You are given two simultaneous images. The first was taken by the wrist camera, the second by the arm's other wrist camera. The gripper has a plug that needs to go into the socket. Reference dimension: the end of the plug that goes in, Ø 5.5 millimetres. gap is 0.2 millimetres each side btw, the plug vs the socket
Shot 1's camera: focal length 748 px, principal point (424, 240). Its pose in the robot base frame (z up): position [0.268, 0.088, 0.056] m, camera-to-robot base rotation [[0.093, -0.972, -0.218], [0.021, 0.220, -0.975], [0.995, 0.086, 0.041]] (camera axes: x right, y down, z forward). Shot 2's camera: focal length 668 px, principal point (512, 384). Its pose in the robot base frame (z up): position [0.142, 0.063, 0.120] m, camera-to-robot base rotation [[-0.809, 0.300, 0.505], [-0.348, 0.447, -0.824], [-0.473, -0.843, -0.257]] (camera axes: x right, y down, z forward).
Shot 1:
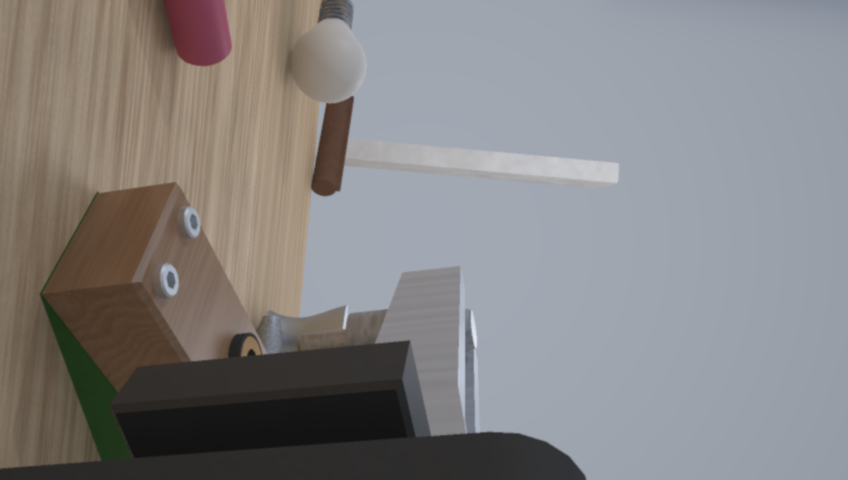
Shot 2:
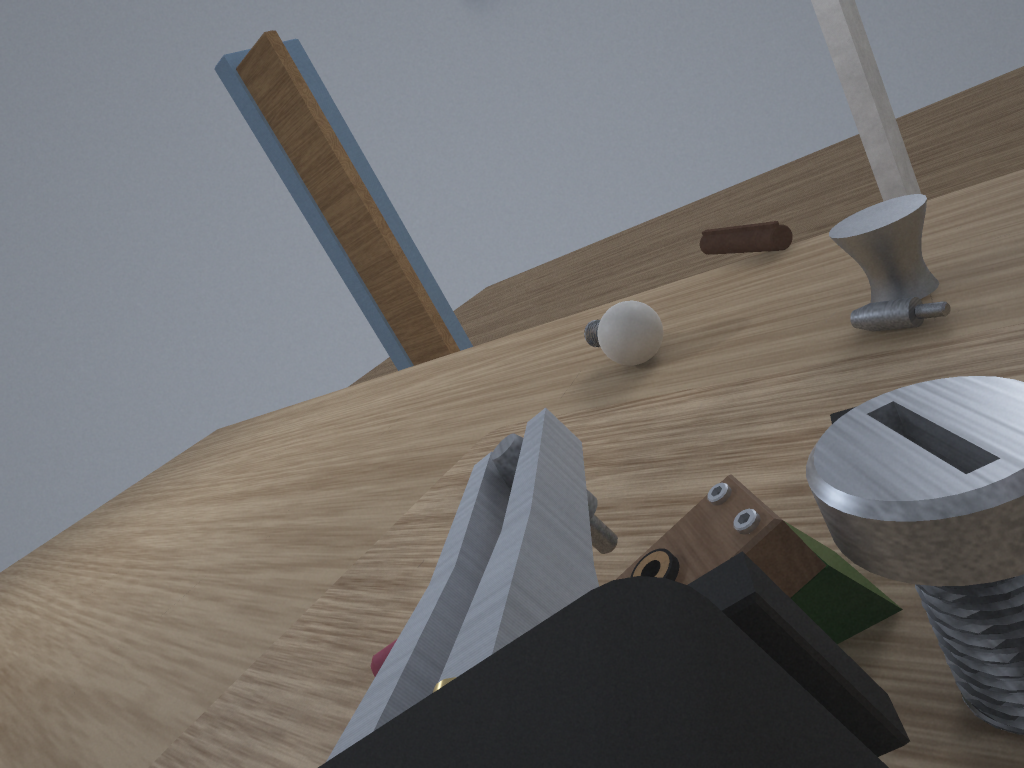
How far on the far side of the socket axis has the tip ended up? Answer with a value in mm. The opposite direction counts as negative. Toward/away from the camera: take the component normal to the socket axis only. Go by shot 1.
-1.2
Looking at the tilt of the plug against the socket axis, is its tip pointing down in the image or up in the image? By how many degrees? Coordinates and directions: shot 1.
0°
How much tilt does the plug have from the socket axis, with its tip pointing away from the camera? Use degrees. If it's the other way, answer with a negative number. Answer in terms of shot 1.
0
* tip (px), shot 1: (300, 347)
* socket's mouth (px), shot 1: (251, 363)
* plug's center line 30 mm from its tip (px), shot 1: (447, 331)
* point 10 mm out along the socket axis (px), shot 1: (298, 358)
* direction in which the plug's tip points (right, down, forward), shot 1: [-0.98, 0.12, 0.15]
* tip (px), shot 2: (610, 546)
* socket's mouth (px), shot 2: (650, 570)
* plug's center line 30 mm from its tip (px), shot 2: (519, 461)
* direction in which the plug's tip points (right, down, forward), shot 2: [0.70, 0.67, 0.24]
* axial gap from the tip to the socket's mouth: 11.0 mm
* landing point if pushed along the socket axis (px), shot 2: (642, 575)
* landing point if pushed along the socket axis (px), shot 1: (248, 352)
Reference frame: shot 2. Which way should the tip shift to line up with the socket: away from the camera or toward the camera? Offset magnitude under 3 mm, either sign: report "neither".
neither
